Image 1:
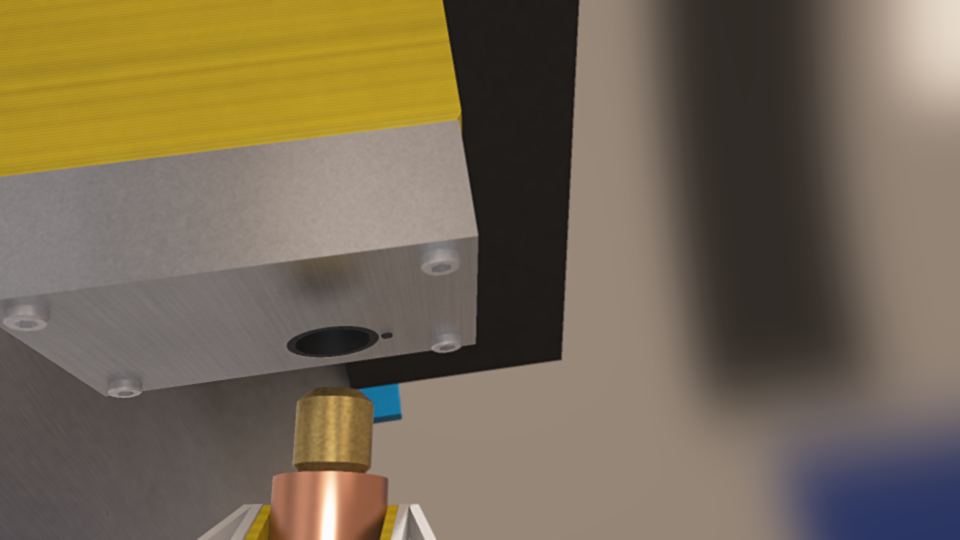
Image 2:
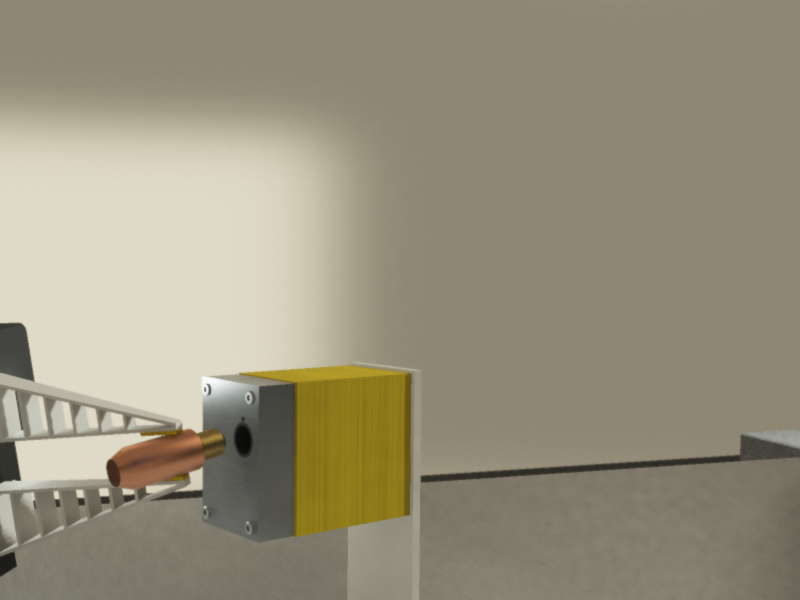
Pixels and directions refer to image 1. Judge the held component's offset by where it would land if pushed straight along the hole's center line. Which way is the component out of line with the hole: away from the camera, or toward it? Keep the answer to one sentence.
It is out of line toward the camera.
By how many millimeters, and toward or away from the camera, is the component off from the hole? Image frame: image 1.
3 mm toward the camera.
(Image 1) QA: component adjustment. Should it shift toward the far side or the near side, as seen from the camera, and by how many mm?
Far side, 3 mm
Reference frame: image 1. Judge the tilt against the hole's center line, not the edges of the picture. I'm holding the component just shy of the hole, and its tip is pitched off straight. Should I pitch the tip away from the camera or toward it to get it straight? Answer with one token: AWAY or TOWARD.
AWAY
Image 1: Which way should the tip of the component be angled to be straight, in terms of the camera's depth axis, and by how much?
Away from the camera, 3°
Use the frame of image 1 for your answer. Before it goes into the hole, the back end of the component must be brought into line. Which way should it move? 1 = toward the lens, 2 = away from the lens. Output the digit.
1
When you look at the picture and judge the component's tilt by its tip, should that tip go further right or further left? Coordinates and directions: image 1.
The tip should go further left.
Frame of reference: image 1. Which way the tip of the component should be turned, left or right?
It should be turned to the left.
